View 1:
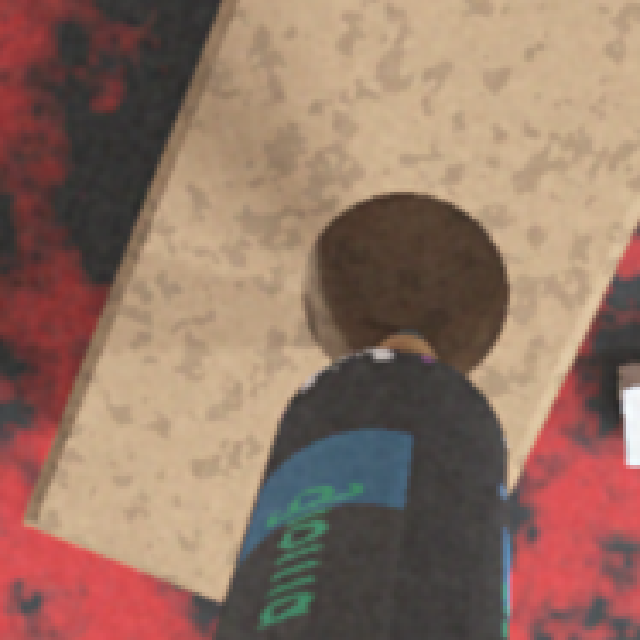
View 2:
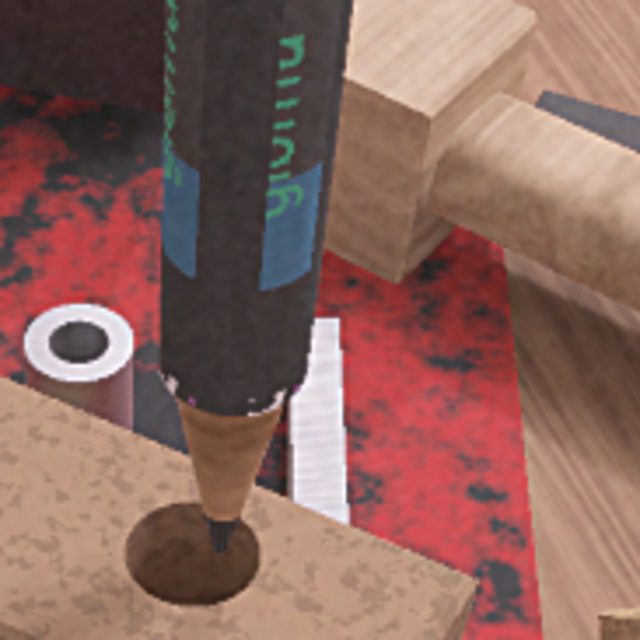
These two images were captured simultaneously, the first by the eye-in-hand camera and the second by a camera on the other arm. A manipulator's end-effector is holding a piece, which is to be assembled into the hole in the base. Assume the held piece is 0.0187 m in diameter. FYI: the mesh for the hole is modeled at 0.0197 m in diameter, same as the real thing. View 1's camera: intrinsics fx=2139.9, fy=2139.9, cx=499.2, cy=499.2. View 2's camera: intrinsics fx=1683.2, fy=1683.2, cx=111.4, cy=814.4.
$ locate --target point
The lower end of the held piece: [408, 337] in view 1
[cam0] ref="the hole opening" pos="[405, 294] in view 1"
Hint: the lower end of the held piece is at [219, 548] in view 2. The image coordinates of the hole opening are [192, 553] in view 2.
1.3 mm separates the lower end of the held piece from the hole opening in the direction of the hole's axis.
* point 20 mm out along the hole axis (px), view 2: [197, 454]
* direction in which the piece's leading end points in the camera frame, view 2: [0.01, 0.53, 0.85]
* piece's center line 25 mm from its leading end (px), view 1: [396, 421]
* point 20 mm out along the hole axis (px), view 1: [395, 356]
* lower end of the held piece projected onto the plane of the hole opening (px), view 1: [409, 333]
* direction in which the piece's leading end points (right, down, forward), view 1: [0.00, -0.35, 0.94]

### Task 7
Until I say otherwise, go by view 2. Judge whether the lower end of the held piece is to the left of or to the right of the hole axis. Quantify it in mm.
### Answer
3.8 mm right

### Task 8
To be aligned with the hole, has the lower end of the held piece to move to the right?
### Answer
no
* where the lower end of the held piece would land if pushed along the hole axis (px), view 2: [219, 554]

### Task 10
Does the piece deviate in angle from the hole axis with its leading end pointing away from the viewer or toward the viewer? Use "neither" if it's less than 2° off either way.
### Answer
neither

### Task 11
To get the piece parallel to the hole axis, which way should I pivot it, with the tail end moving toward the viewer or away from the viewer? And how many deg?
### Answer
0°

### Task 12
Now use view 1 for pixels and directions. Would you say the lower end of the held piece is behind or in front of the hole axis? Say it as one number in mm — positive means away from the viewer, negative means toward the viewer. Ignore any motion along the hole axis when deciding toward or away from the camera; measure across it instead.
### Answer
3.7

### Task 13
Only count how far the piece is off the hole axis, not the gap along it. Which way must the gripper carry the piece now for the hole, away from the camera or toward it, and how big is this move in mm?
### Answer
Toward the camera, 3.7 mm.
